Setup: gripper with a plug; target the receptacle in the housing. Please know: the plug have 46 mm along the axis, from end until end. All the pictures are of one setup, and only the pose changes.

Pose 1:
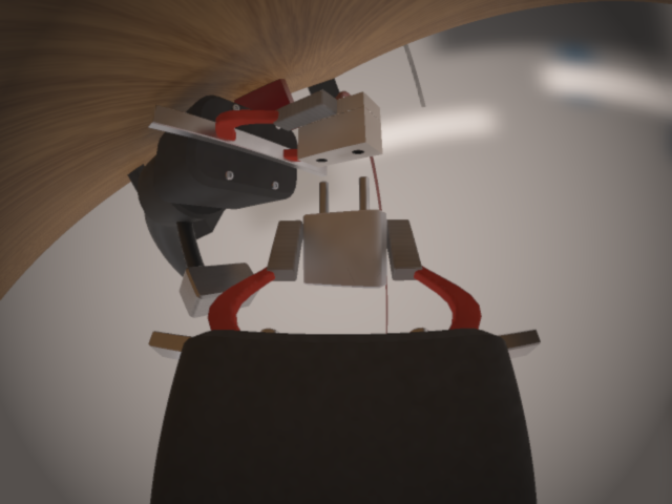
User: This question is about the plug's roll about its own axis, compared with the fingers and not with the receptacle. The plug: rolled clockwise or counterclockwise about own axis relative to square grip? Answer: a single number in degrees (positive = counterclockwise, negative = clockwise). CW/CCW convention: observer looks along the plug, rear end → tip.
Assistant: 24
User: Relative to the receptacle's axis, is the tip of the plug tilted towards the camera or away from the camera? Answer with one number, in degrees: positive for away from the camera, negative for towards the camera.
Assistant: 0
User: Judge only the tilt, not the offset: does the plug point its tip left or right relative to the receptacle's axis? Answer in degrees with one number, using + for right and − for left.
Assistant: 0
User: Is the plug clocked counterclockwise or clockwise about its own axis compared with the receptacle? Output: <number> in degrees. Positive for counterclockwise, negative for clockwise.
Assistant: -9
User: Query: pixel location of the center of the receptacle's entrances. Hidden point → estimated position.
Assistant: (339, 156)
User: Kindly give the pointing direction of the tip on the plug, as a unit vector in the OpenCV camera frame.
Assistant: [-0.01, -1.00, -0.01]

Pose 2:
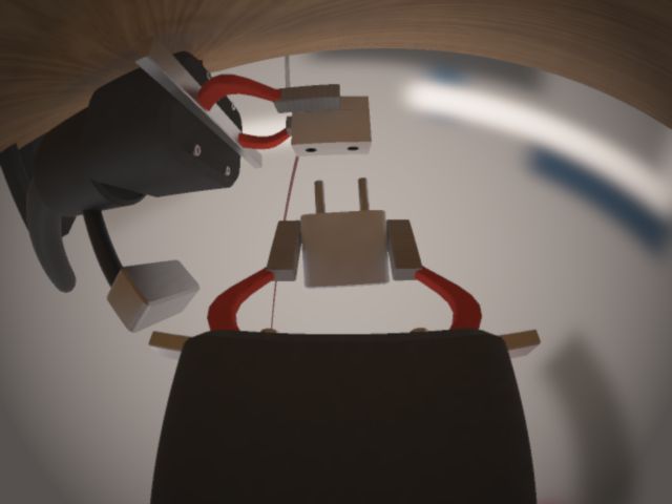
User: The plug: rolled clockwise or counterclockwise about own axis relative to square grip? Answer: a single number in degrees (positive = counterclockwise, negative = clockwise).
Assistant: 0
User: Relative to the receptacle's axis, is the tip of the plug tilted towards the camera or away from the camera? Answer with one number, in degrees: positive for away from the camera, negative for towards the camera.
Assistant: 0
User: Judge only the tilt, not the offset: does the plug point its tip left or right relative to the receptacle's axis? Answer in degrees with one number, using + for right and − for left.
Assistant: -2
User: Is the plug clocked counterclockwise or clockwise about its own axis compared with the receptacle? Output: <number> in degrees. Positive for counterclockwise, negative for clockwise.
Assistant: 0
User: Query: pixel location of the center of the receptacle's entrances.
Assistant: (331, 149)
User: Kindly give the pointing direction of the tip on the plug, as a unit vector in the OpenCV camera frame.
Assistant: [-0.06, -1.00, -0.01]

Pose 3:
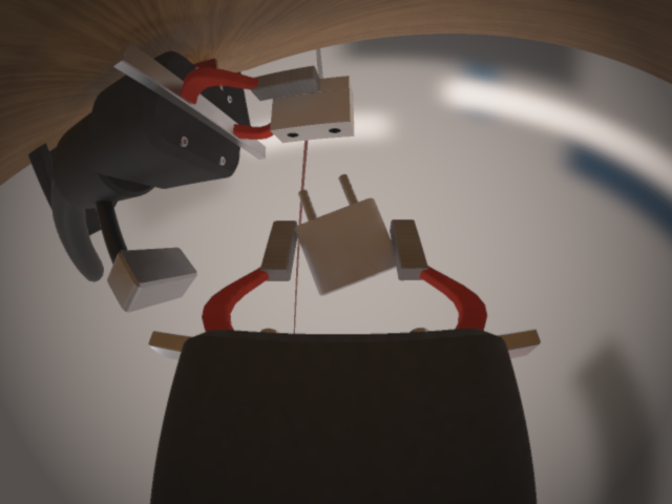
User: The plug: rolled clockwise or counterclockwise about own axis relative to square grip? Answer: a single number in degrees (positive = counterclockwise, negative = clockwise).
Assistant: 1
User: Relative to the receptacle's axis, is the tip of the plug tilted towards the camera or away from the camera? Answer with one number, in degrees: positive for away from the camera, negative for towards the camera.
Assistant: 6
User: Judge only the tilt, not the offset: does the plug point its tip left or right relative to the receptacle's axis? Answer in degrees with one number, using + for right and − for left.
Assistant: -20
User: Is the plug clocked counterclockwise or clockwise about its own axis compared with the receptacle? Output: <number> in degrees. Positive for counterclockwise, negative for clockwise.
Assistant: -8
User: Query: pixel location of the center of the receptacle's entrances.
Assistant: (313, 132)
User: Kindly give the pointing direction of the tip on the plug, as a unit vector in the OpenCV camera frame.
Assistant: [-0.36, -0.93, 0.07]

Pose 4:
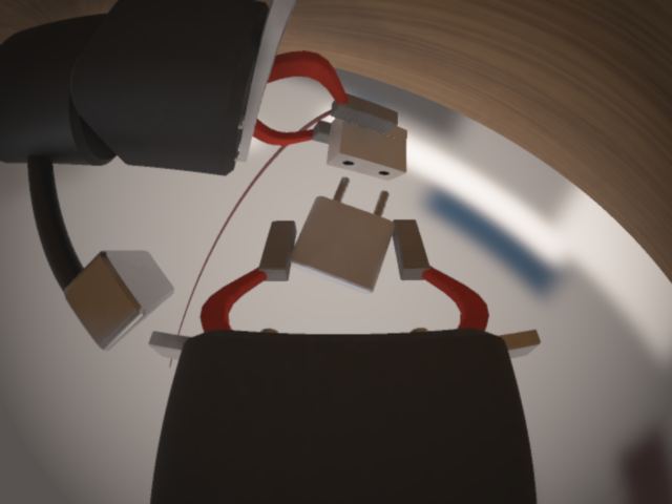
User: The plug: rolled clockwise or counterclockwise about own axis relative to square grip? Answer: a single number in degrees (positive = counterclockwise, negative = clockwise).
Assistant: -3
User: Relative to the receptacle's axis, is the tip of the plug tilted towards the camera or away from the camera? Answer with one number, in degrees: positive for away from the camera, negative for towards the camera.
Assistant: 12
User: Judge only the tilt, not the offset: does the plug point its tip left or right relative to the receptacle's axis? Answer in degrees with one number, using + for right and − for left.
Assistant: 14
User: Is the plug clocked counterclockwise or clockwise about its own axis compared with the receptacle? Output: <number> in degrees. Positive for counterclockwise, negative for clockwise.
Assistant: 24
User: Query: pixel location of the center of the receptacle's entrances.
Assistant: (366, 168)
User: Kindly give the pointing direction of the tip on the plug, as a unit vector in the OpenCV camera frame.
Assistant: [0.35, -0.90, 0.25]

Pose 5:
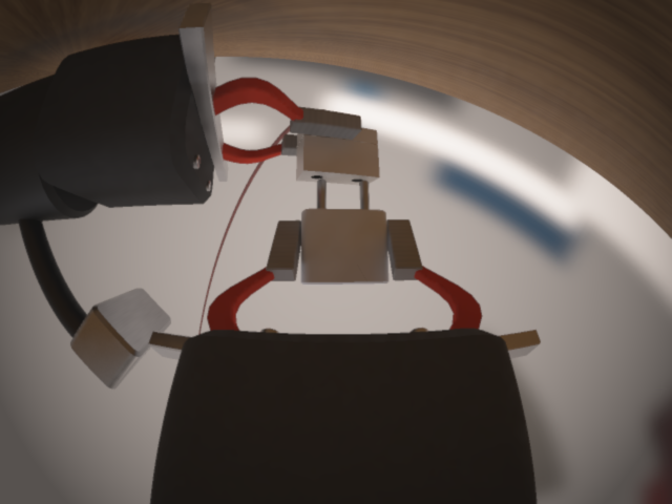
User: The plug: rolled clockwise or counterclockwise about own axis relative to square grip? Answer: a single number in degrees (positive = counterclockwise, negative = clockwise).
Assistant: -6
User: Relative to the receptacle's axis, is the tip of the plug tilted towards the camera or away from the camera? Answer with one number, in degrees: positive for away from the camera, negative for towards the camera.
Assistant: 7
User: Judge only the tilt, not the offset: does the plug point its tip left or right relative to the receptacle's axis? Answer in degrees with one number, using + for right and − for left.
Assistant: 0
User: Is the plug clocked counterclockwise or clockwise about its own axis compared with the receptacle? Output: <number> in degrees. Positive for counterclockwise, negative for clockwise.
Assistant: 15
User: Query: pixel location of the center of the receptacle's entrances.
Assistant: (337, 178)
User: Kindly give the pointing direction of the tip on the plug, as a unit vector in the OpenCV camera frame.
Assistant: [-0.01, -0.99, 0.14]

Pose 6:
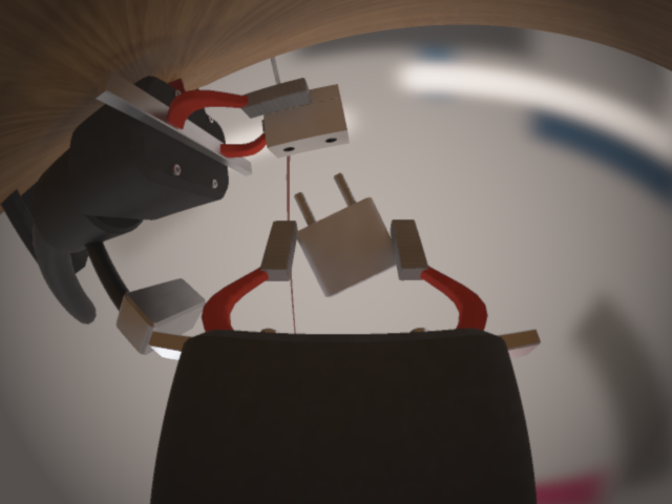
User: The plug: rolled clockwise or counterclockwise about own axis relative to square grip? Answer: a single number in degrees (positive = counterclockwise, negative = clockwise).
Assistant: -1
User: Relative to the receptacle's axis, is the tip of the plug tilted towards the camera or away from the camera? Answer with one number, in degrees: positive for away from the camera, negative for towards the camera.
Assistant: -1
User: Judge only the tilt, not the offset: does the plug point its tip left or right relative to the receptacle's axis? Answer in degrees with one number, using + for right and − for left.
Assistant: -16
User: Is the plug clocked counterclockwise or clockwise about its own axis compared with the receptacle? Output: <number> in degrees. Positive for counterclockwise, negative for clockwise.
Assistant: -4
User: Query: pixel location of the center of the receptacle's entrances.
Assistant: (309, 144)
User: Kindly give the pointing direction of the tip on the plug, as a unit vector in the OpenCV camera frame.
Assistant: [-0.43, -0.90, -0.05]

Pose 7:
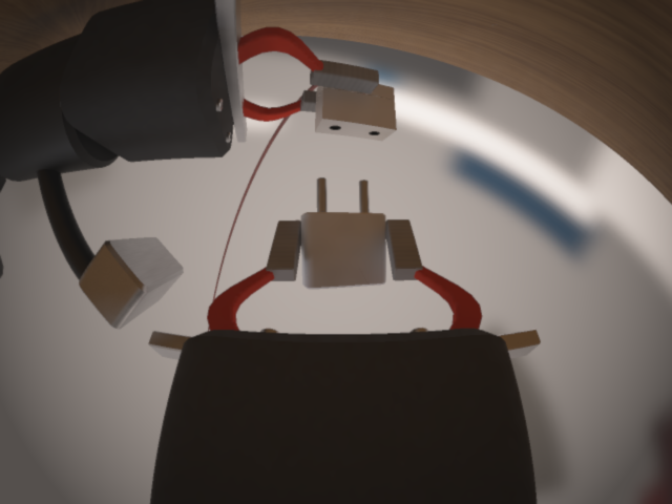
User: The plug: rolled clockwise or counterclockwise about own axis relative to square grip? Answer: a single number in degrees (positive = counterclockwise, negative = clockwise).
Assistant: -17
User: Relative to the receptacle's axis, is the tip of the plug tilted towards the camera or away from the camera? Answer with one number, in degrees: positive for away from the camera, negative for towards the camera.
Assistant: -1
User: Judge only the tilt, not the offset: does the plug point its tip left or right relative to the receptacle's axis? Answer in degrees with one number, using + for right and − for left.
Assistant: -1
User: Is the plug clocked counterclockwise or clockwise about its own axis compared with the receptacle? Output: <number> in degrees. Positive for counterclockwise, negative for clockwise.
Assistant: 0
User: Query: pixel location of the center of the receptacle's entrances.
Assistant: (355, 130)
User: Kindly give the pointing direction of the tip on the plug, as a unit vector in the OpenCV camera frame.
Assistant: [-0.01, -1.00, -0.05]

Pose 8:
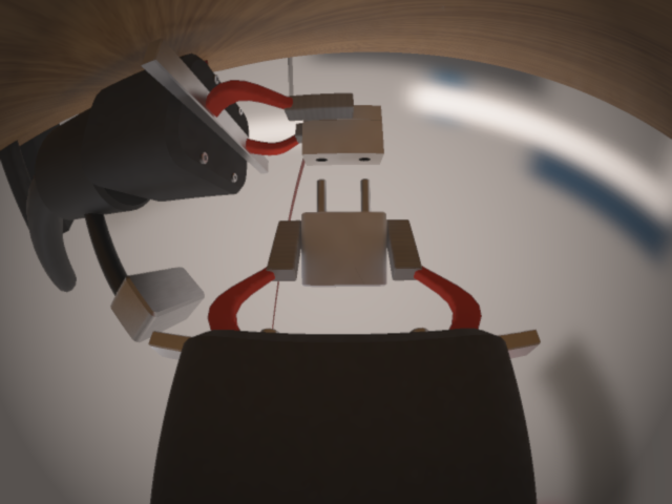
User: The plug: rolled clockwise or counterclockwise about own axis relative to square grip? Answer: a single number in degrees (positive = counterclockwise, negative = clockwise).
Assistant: 0
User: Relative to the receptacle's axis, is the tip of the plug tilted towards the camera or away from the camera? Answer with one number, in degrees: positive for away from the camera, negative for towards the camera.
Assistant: 0
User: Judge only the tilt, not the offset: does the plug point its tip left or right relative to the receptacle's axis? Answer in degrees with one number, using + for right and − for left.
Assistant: 0
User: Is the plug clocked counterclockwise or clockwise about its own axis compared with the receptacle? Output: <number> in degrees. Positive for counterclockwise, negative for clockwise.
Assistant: 0
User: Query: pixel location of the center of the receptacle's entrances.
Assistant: (343, 159)
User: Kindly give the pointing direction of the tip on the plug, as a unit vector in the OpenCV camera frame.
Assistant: [-0.01, -1.00, -0.01]
